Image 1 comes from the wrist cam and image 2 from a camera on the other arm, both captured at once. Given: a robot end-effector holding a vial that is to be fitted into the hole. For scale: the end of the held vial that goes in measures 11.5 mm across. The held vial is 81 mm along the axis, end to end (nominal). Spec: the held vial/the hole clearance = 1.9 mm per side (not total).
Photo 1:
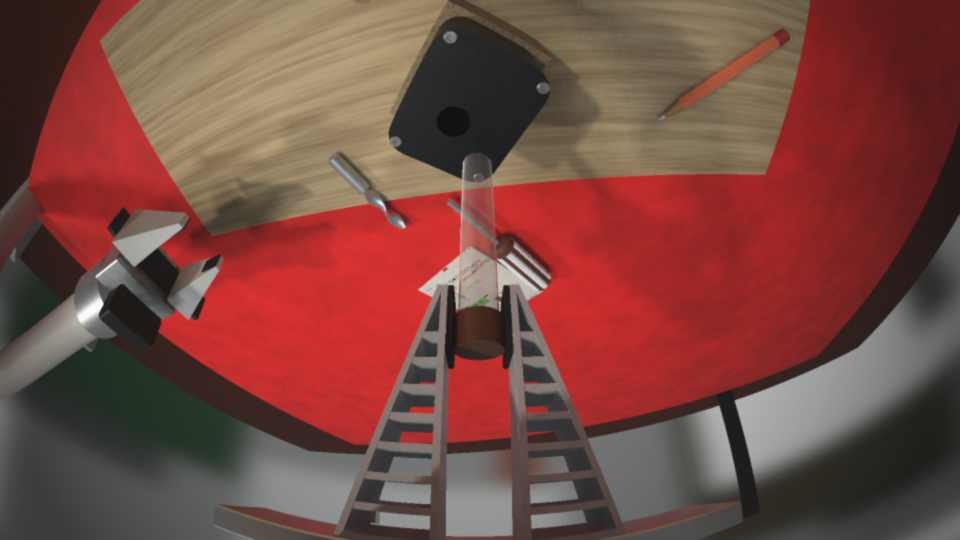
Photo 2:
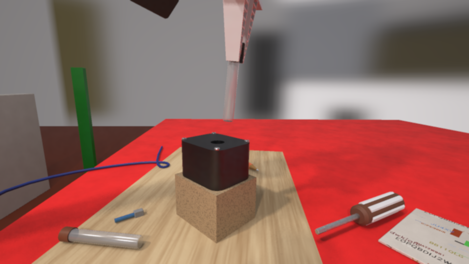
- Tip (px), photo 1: [477, 163]
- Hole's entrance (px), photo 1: [453, 122]
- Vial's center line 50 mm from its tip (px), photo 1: [478, 259]
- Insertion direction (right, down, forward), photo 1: [-0.01, -0.76, 0.65]
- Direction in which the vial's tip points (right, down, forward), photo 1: [0.00, -0.81, 0.58]
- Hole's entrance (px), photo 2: [217, 142]
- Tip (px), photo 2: [227, 120]
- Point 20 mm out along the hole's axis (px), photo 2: [217, 124]
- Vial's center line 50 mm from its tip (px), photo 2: [232, 74]
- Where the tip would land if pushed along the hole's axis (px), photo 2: [227, 140]
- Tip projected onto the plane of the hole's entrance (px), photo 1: [476, 138]
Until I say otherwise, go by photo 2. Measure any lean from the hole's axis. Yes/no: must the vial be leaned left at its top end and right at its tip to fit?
yes
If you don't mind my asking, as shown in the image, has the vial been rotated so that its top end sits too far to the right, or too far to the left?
Its top end sits 5° too far to the right.
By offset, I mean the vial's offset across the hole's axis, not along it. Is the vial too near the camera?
No
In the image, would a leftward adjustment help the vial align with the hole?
Yes
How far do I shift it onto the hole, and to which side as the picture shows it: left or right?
11.2 mm to the left
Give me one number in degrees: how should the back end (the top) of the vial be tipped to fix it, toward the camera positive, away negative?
-2°
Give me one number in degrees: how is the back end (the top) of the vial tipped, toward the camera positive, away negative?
+2°
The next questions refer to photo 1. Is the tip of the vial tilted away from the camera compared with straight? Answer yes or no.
no
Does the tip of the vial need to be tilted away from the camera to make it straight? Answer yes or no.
yes
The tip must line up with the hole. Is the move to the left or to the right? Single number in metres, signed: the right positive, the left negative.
-0.0106
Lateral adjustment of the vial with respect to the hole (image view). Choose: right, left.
Left
